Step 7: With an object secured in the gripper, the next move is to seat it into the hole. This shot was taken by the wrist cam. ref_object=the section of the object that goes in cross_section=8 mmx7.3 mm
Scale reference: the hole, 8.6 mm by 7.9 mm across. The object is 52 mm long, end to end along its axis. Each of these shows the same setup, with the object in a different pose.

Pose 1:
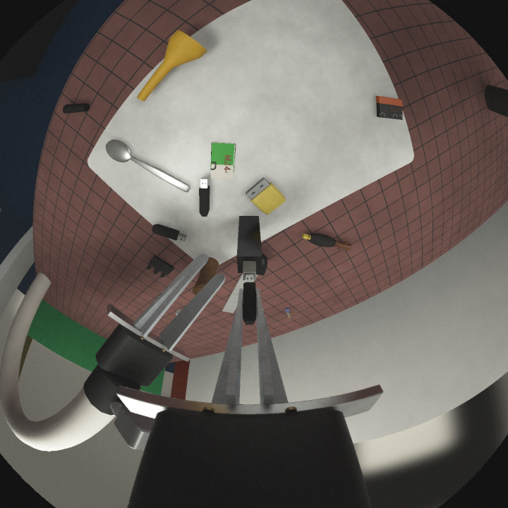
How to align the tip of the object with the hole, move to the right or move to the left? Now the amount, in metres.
0.0000 m

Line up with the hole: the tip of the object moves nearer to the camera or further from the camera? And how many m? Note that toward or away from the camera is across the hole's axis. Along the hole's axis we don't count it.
0.0001 m nearer
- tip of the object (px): (249, 276)
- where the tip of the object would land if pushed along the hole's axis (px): (249, 276)
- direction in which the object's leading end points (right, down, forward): [0.01, -0.70, 0.71]

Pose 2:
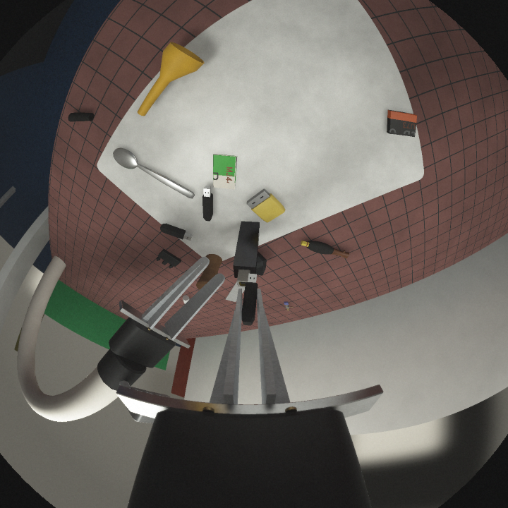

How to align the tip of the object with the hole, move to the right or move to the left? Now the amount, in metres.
0.0091 m left

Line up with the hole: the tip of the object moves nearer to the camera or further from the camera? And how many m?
0.0264 m further
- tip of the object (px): (252, 275)
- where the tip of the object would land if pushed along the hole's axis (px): (253, 271)
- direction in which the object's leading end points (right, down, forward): [0.11, -0.73, 0.67]

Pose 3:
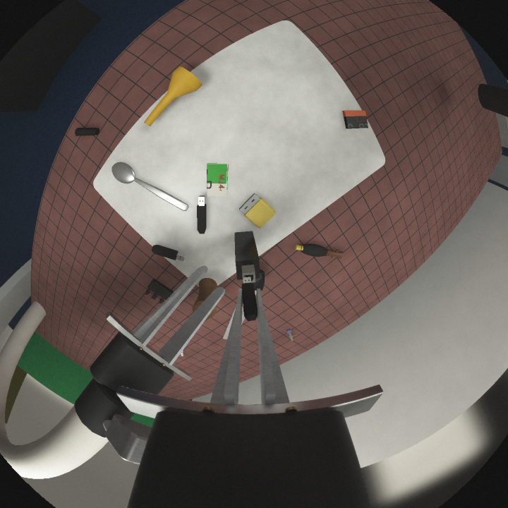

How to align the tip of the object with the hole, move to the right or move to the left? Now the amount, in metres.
0.0022 m right
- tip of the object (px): (247, 279)
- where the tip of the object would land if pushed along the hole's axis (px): (246, 278)
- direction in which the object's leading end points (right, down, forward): [-0.07, -0.51, 0.86]

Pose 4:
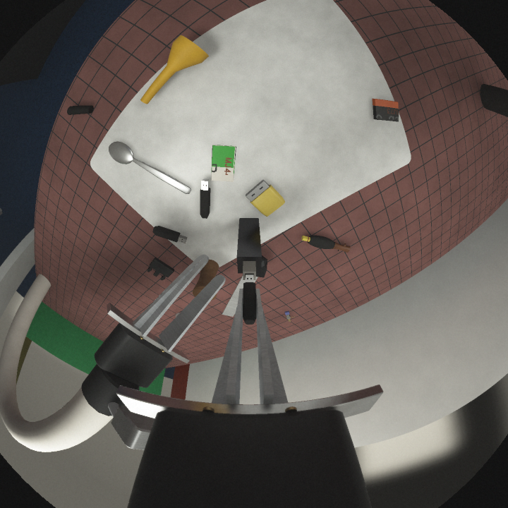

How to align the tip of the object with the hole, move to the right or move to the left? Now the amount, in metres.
0.0000 m

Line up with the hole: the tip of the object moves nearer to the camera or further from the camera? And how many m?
0.0000 m
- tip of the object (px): (249, 276)
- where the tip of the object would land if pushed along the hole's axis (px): (249, 276)
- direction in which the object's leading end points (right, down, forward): [0.00, -0.67, 0.74]

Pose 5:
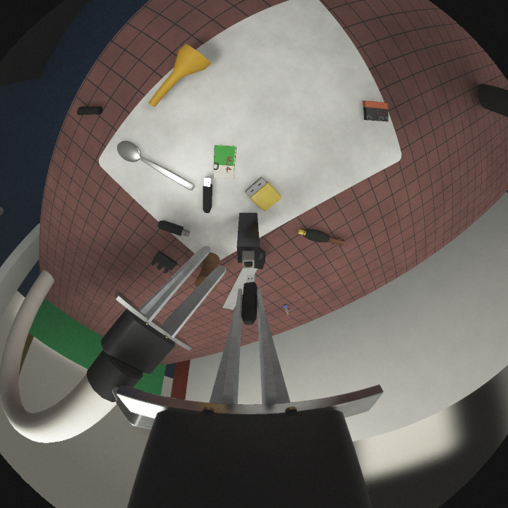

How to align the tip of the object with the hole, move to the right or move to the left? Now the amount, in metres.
0.0033 m left

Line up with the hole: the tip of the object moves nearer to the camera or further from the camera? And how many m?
0.0043 m further
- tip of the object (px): (251, 276)
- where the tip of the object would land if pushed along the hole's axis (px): (251, 261)
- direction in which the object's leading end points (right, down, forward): [0.07, -0.70, 0.71]

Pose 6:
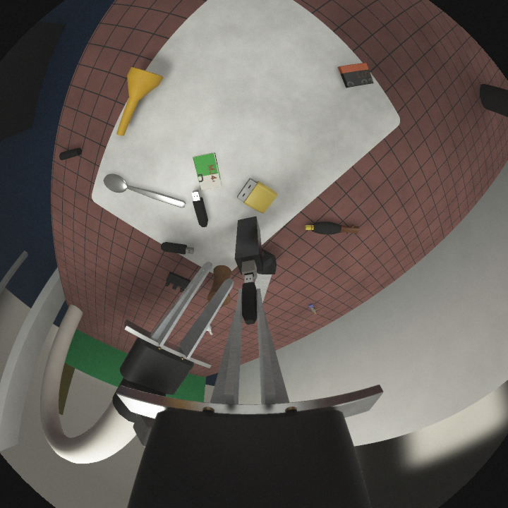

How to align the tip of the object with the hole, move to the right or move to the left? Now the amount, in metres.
0.0002 m right

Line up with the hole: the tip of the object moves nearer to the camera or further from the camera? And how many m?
0.0001 m nearer
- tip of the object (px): (249, 277)
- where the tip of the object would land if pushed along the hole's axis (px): (249, 275)
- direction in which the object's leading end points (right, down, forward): [0.00, -0.67, 0.74]

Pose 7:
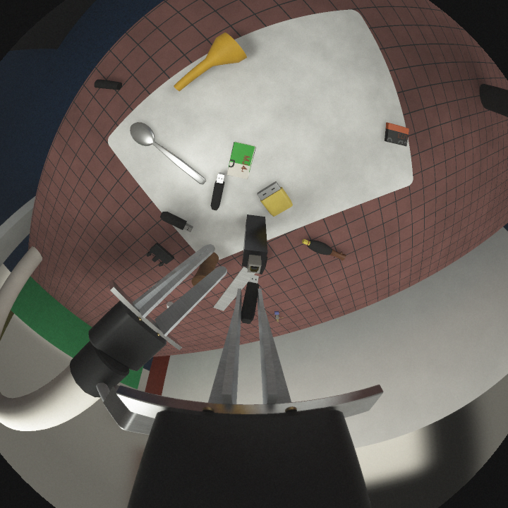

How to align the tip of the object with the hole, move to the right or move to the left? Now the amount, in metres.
0.0002 m left

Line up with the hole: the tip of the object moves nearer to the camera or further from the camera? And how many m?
0.0019 m further
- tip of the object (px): (254, 277)
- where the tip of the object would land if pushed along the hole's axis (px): (254, 267)
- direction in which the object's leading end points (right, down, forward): [0.15, -0.64, 0.75]

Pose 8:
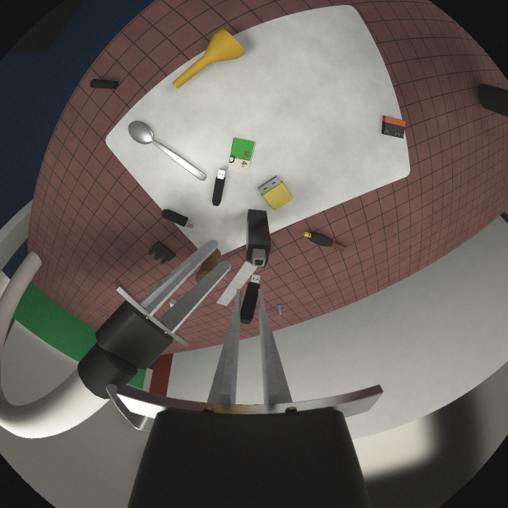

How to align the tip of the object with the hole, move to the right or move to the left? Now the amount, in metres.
0.0035 m right

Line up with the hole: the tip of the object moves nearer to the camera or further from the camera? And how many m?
0.0005 m further
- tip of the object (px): (256, 277)
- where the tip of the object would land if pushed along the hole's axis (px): (255, 262)
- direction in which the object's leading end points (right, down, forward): [0.21, -0.66, 0.72]
